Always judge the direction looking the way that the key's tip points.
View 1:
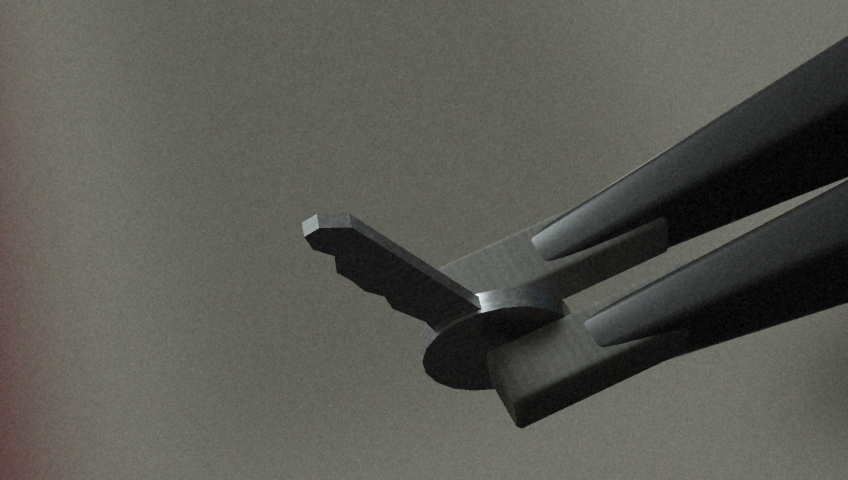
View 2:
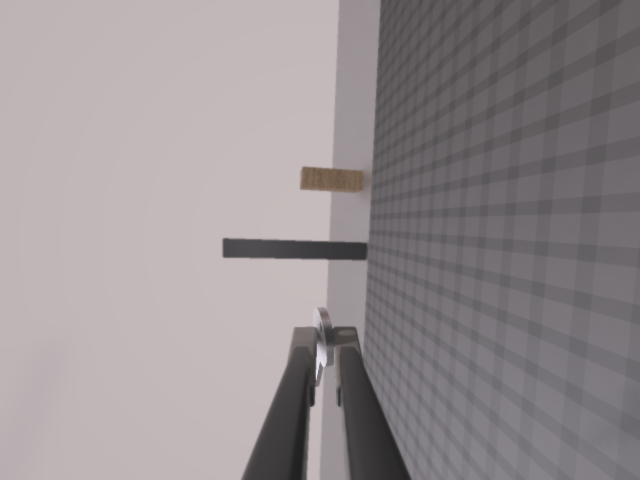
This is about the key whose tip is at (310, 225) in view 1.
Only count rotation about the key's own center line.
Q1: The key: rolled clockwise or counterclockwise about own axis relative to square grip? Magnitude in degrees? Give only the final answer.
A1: Counterclockwise, 13°

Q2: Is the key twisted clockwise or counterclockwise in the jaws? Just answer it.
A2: Counterclockwise
